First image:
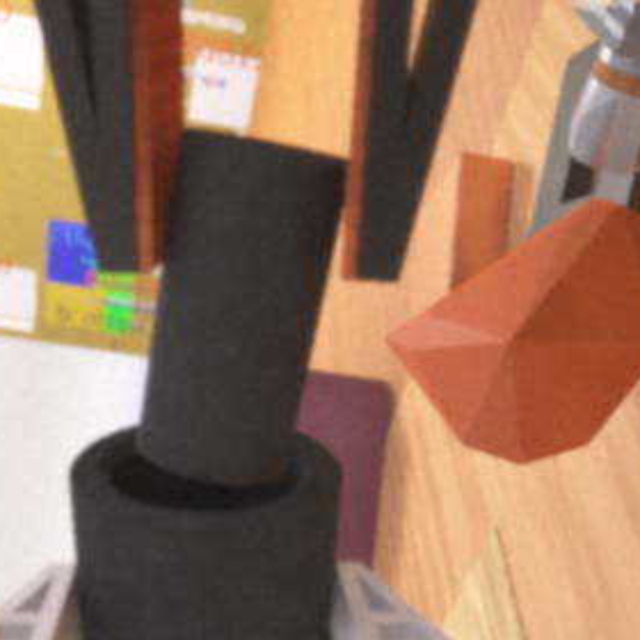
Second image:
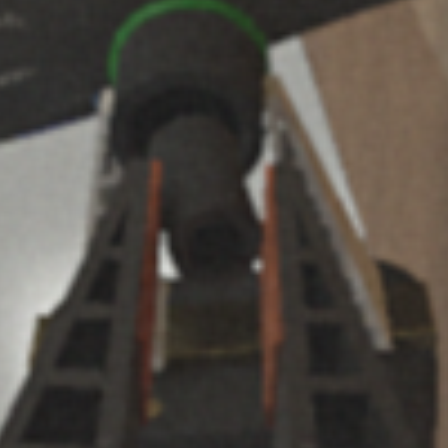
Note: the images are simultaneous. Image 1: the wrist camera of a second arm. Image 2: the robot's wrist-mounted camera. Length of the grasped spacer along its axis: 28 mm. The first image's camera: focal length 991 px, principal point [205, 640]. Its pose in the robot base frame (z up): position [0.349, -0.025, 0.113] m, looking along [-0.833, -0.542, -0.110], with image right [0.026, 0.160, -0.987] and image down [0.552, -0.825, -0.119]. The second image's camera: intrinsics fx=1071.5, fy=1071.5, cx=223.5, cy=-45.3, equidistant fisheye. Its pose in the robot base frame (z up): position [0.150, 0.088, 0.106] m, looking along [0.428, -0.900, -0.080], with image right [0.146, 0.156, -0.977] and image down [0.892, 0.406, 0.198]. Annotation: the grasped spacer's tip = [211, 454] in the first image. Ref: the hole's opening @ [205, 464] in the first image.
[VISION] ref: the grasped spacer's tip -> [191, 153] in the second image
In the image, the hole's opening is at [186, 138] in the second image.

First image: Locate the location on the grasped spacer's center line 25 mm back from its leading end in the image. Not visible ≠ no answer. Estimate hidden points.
[261, 181]
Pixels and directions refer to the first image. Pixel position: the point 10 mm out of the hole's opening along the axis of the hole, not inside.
[205, 367]
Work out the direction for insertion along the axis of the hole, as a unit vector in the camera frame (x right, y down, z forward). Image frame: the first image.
[0.00, 0.83, 0.55]
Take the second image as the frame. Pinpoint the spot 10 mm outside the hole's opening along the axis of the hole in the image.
[184, 173]
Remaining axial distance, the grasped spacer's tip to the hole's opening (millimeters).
1.9 mm
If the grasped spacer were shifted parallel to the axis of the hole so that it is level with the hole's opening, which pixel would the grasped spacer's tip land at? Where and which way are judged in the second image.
[192, 147]
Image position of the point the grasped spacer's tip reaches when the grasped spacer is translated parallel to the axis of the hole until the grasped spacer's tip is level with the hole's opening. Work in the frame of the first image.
[211, 472]
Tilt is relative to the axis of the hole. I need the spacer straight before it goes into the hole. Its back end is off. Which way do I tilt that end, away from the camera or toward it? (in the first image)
Toward the camera.
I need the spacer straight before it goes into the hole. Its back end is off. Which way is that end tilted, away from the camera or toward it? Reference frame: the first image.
Away from the camera.
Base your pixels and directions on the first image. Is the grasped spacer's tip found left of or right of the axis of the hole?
Right
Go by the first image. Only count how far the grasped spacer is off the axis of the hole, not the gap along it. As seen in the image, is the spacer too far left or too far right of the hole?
Too far right
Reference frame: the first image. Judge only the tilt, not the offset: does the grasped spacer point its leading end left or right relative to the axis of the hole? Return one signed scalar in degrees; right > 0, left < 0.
-10
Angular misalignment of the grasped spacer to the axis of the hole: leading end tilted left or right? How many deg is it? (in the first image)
Left, 10°
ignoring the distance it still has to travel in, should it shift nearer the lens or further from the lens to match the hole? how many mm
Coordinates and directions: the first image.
further from the lens, 2.1 mm
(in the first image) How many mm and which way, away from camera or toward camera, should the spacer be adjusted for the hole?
2.1 mm away from the camera.
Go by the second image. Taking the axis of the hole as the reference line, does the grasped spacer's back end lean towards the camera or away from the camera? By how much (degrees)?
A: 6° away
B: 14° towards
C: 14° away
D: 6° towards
D
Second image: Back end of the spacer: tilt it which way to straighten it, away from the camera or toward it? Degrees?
Away from the camera, 6°
